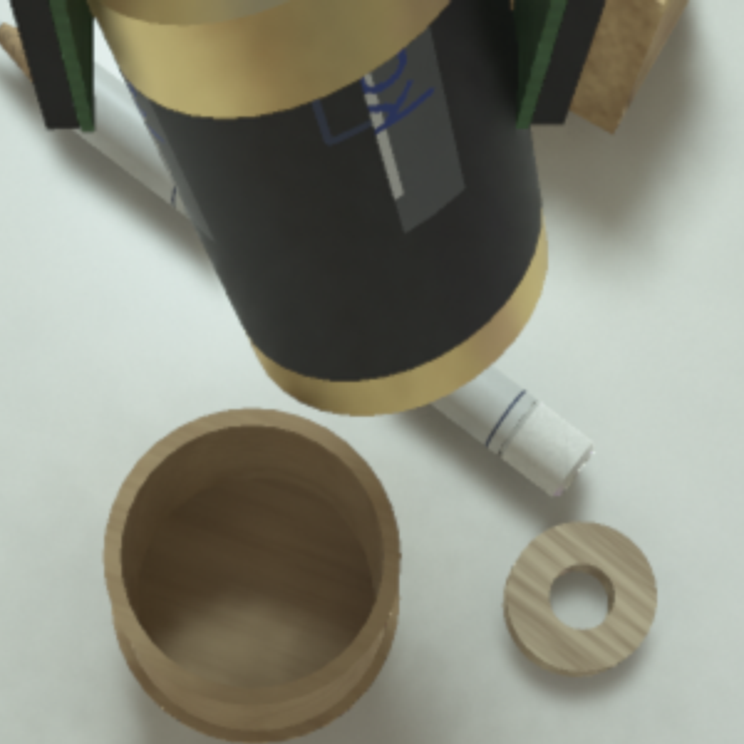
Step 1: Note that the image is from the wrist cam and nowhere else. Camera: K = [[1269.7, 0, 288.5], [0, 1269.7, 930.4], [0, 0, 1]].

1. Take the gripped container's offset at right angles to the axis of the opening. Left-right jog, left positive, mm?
18 mm
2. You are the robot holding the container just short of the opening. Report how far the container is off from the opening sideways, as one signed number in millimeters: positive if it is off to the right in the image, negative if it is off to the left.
+18 mm
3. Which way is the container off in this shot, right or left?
It's off to the right.
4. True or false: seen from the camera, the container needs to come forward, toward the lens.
True
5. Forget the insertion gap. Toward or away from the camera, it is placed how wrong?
Too far away from the camera
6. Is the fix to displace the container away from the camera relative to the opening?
No
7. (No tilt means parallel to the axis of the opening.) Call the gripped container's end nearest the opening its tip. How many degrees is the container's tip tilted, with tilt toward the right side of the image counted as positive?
19.1°
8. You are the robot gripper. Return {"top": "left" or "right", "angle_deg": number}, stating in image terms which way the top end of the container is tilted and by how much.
{"top": "left", "angle_deg": 19.1}
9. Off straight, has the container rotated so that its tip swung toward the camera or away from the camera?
Toward the camera
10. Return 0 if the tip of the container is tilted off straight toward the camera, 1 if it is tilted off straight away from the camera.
0
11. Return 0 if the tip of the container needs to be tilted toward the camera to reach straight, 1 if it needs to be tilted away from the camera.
1
